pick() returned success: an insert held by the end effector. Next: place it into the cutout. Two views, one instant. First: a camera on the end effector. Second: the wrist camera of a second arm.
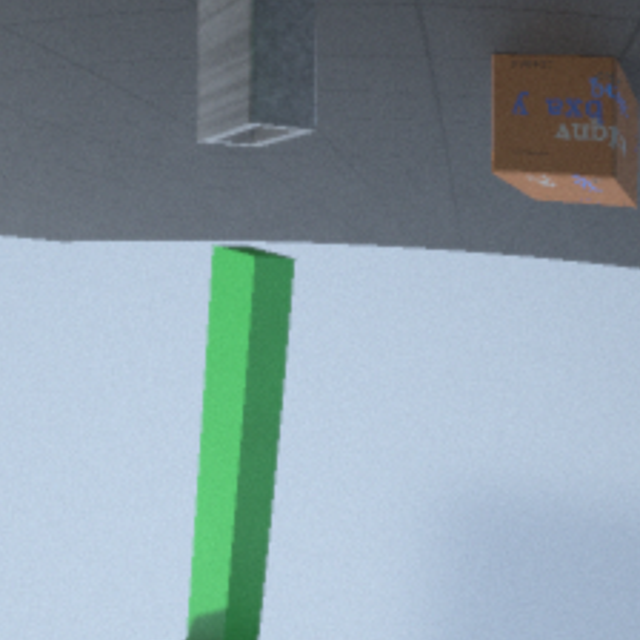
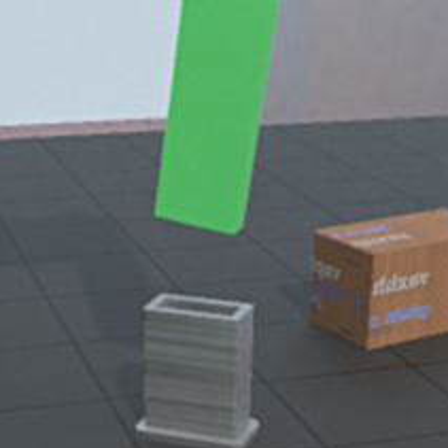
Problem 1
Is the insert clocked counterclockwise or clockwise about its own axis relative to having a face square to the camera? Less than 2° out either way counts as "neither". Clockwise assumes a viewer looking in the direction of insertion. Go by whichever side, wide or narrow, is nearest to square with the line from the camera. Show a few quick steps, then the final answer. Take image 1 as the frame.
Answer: Across its leading end, its midline runs from (232, 250) to (271, 251)
Square to the camera, that would run from (231, 249) to (273, 252)
So it's rolled about 24° clockwise
Final answer: Clockwise
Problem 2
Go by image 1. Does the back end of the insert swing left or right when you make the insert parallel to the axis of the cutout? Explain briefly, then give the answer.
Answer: Leading end at (252, 251)
50 mm back along its center line: (229, 548)
If it were straight, that would be at (243, 561)
The difference has a component of 14.7 px left
At about 5.98 px/mm, that's 14.7 / 5.98 = 2.5 mm
Its back end leans asin(2.5 / 50) = 3° that way, so its leading end points right
Final answer: Right
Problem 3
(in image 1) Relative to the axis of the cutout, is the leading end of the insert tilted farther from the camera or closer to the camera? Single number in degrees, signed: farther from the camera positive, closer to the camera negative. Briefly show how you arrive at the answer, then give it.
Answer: If it were straight, the insert would be seen about 88° from end-on
It's seen about 95° from end-on
Its back end leans 95 - 88 = 7° farther from the camera, so its leading end points closer to the camera
Final answer: -7
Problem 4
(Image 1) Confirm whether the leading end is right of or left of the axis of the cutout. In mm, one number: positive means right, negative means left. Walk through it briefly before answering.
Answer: Leading end at (252, 251), cutout at (254, 136)
Gap along the axis ≈ 18.3 mm
Pushed straight in, it lands at (254, 135)
Its miss has a component of 0.1 px left
Scale that way ≈ 6.49 px/mm
Offset = 0.1 / 6.49 = 0.0 mm
Final answer: 0.0
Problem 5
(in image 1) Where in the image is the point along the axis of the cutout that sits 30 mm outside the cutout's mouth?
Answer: (250, 324)
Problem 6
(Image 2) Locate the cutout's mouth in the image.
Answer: (198, 306)
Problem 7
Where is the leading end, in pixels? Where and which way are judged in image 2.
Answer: (198, 220)
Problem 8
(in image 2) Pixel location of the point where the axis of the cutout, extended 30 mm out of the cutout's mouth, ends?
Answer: (200, 163)
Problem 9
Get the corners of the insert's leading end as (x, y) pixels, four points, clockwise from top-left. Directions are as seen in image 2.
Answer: (154, 215), (166, 208), (242, 226), (233, 234)
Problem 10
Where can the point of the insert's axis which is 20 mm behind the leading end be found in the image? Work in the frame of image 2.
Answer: (213, 121)
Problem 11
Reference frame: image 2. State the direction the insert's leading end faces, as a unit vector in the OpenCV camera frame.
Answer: [-0.14, 0.85, 0.51]
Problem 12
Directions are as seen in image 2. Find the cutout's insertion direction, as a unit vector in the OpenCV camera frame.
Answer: [0.00, 0.88, 0.48]
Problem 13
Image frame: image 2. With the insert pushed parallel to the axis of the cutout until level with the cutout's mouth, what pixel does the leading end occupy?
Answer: (198, 306)
